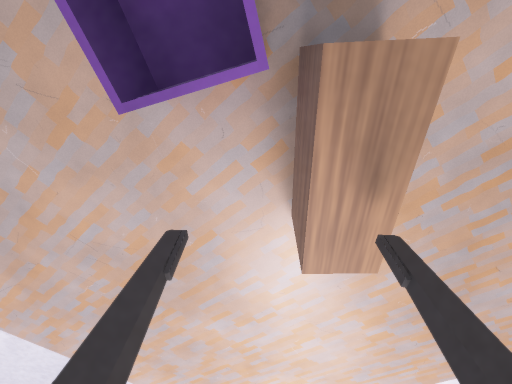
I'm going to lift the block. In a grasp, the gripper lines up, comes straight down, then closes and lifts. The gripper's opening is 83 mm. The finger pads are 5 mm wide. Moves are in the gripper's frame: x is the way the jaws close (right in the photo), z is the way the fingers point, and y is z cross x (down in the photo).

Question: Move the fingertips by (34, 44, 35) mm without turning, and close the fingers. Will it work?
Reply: No.

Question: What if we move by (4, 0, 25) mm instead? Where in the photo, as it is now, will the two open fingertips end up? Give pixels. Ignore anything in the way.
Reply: (208, 202) and (363, 205)

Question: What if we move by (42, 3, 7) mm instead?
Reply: (281, 230) and (458, 234)

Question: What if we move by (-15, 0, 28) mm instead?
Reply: (175, 198) and (326, 201)
